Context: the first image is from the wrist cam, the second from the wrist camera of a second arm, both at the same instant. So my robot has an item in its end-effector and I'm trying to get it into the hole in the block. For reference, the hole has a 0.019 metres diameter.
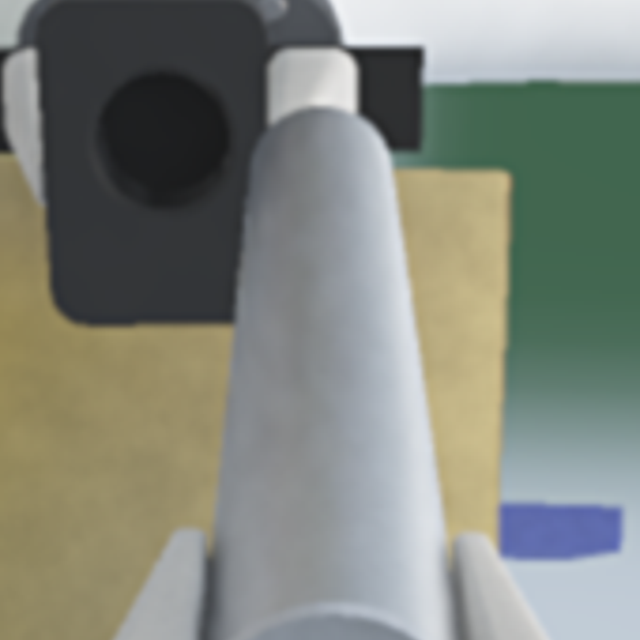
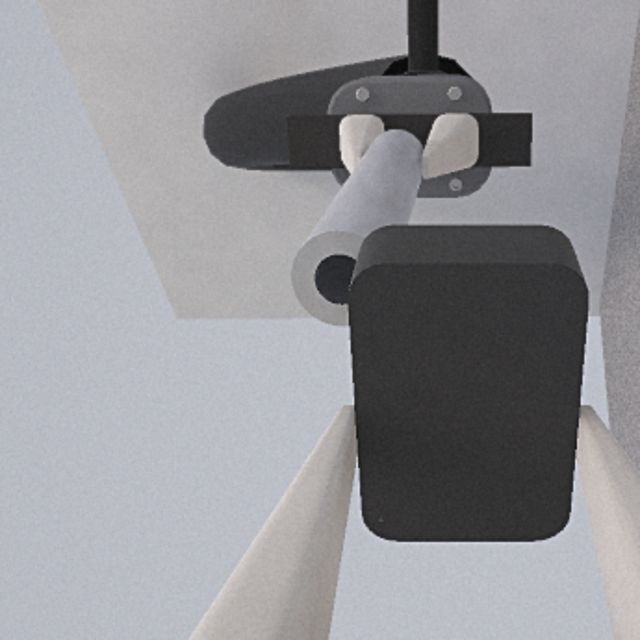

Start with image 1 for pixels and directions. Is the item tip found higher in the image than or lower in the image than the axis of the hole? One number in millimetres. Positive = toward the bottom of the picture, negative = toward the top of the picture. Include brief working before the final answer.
Tip at [320, 177], hole at [162, 143]
Gap along the axis ≈ 27.3 mm
Pushed straight in, it lands at [314, 139]
Its miss has a component of 2.9 px toward the top of the picture
Scale that way ≈ 7.25 px/mm
Offset = 2.9 / 7.25 = 0.4 mm
Final answer: -0.4
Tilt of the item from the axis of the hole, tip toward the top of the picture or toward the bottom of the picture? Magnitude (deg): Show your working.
Tip at [320, 177]
50 mm back along its center line: [323, 308]
If it were straight, that would be at [336, 270]
The difference has a component of 38.3 px toward the bottom of the picture
At about 9.6 px/mm, that's 38.3 / 9.6 = 4.0 mm
Its tail end leans asin(4.0 / 50) = 5° that way, so its tip points toward the top of the picture
Final answer: Up, 5 degrees
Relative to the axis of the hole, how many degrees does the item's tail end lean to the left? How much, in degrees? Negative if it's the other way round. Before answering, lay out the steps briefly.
Tip at [320, 177]
50 mm back along its center line: [323, 308]
If it were straight, that would be at [336, 270]
The difference has a component of 12.2 px to the left
At about 9.72 px/mm, that's 12.2 / 9.72 = 1.3 mm
Its tail end leans asin(1.3 / 50) = 1° that way, so its tip points to the right
Final answer: +1
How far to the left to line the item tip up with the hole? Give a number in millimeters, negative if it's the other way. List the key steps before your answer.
Tip at [320, 177], hole at [162, 143]
Gap along the axis ≈ 27.3 mm
Pushed straight in, it lands at [314, 139]
Its miss has a component of 151.9 px to the right
Scale that way ≈ 7.09 px/mm
Offset = 151.9 / 7.09 = 21.4 mm
Final answer: +21.4
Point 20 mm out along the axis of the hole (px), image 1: [155, 170]
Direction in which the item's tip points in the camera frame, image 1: [0.00, -0.50, 0.87]
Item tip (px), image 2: [340, 279]
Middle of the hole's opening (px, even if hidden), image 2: [458, 345]
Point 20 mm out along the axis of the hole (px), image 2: [458, 296]
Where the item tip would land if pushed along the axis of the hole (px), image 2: [322, 343]
